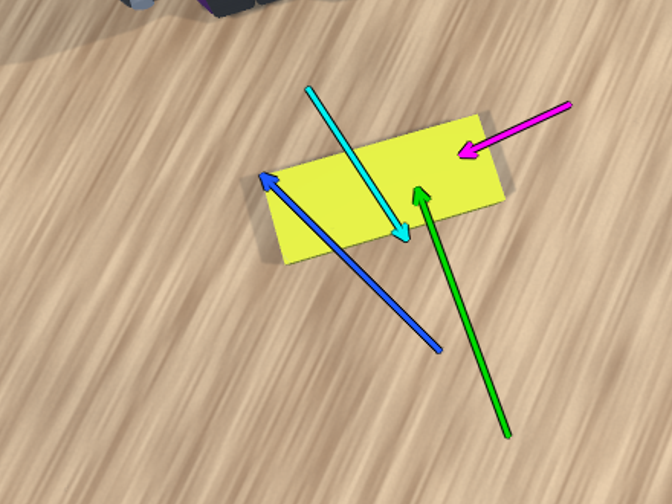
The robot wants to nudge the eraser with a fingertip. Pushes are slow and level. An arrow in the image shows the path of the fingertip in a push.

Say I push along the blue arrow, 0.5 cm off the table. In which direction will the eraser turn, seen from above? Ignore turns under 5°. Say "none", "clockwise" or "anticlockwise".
clockwise
